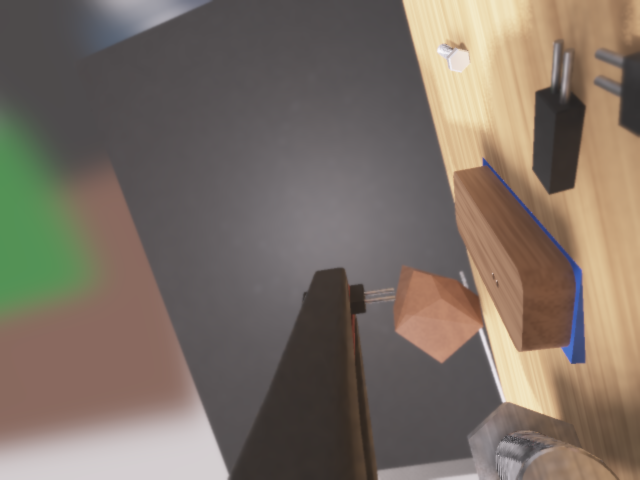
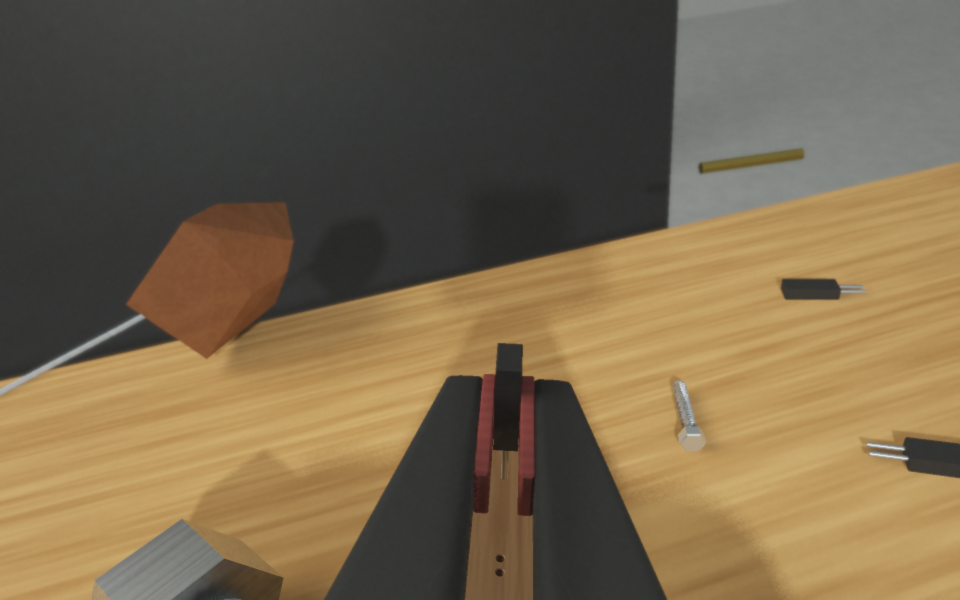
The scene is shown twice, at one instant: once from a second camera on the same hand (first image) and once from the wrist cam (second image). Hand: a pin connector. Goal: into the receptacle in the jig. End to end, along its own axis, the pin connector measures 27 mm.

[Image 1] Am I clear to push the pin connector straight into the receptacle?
Yes. It's lined up and straight, so push it straight in.
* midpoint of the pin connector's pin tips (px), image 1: (394, 293)
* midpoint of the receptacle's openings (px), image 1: (495, 280)
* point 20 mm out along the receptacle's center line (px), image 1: (421, 290)
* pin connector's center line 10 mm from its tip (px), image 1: (360, 298)
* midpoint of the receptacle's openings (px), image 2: (500, 565)
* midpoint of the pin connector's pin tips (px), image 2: (504, 470)
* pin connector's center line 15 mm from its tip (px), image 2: (507, 410)
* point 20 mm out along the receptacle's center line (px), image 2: (502, 499)
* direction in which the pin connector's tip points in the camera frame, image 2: [-0.01, 0.86, 0.51]
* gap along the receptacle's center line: 27.8 mm
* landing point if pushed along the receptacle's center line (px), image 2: (500, 564)
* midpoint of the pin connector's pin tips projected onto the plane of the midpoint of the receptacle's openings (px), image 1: (495, 279)
